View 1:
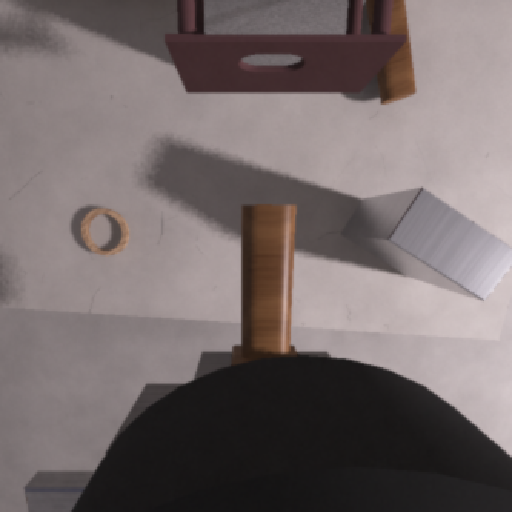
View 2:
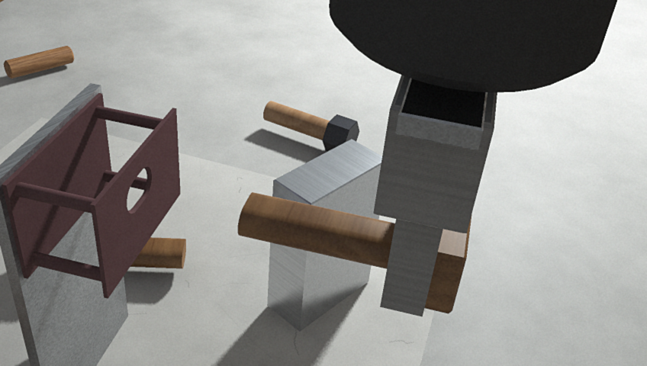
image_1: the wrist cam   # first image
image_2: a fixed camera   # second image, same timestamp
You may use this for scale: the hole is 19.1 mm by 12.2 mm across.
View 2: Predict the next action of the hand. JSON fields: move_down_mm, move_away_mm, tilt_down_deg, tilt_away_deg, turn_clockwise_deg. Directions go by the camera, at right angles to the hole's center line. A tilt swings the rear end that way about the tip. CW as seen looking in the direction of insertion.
{"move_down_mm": -0.1, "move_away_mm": -0.1, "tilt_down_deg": 0, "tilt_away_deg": 0, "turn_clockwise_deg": 0}
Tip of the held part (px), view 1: (268, 205)
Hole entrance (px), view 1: (271, 63)
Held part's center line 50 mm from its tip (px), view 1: (265, 343)
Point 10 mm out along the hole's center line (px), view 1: (270, 100)
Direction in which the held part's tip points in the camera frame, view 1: [0.00, -0.95, -0.30]
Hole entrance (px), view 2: (139, 189)
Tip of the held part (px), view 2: (246, 213)
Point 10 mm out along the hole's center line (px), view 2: (164, 195)
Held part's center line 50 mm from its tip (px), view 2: (381, 243)
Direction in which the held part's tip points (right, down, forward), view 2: [-0.97, -0.21, 0.15]
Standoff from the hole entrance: 41 mm
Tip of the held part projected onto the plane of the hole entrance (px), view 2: (139, 190)
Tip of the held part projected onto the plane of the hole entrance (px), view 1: (271, 64)

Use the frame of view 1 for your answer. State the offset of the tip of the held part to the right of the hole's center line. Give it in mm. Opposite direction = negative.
0
